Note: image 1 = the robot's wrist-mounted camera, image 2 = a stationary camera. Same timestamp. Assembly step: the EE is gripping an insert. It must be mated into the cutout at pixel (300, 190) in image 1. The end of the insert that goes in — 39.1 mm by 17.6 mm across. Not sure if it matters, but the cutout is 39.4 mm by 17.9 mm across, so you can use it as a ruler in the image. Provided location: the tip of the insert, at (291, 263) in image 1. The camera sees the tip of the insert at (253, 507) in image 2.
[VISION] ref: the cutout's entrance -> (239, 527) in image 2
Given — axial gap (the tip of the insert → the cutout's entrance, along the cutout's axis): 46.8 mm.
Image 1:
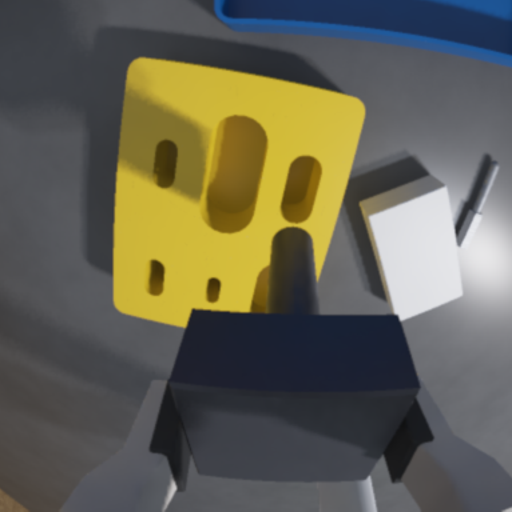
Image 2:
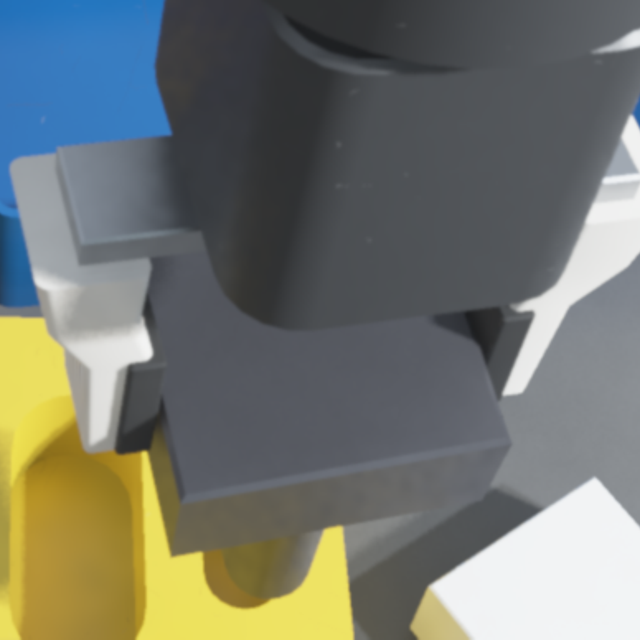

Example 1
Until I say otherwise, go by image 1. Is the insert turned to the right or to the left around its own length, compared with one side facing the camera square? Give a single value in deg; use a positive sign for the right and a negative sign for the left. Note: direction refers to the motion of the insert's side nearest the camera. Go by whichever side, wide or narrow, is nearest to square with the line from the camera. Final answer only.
3
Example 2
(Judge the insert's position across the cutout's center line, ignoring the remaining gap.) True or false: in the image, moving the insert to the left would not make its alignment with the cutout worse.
False
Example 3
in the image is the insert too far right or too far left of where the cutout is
too far left
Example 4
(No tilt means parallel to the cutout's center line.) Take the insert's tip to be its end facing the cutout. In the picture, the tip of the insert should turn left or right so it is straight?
left
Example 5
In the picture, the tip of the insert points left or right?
right
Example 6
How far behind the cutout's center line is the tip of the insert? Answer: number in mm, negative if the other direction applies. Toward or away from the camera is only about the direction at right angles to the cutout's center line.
16
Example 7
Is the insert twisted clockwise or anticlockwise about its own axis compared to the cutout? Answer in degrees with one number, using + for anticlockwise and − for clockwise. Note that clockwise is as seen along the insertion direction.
11
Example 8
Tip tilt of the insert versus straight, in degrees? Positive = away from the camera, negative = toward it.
-5°
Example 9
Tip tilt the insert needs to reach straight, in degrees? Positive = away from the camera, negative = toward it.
+5°
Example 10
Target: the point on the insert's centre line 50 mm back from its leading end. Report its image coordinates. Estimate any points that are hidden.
(290, 351)
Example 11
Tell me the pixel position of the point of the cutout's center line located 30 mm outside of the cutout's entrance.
(306, 211)
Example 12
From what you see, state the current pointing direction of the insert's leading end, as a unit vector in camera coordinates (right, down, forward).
[0.08, -0.42, 0.91]
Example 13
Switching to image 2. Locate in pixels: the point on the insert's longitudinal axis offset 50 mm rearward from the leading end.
(281, 406)
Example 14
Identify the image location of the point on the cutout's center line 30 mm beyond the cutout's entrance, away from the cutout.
(256, 464)
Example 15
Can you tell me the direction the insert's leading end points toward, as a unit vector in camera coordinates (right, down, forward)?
[-0.04, 0.56, 0.83]
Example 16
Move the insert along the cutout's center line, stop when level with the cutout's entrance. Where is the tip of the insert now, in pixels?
(227, 604)
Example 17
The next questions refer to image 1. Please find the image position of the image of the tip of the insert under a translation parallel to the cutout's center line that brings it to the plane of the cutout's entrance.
(286, 220)
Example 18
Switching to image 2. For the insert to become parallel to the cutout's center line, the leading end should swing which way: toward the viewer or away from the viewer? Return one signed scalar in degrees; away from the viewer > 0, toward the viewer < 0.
-6
